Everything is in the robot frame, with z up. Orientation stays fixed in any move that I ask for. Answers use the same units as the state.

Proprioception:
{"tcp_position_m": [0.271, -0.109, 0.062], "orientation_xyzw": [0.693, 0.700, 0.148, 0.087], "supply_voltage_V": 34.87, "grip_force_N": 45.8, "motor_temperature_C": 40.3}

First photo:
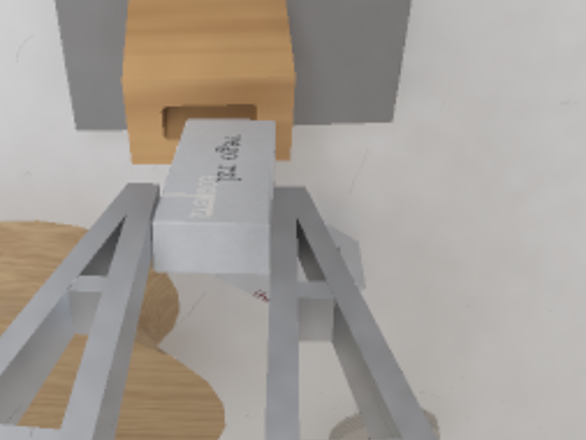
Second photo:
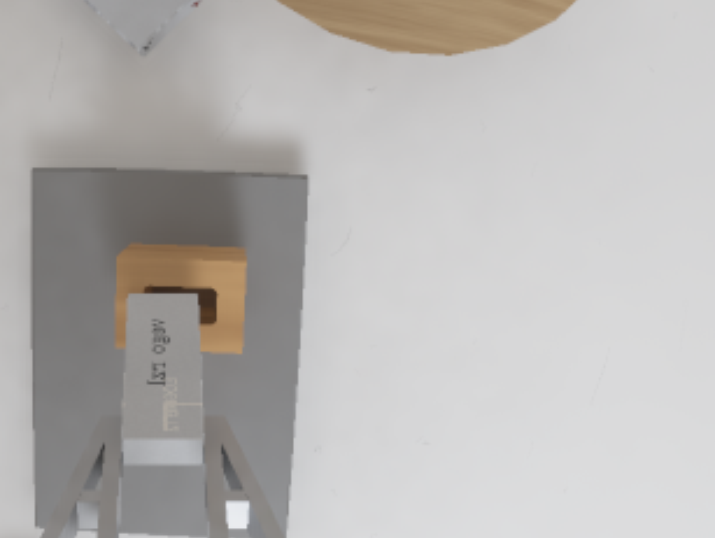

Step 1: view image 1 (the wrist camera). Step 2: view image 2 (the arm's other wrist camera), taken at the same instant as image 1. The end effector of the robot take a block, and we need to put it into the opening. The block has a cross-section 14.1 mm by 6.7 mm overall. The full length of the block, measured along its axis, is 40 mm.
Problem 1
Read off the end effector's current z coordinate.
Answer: 0.062
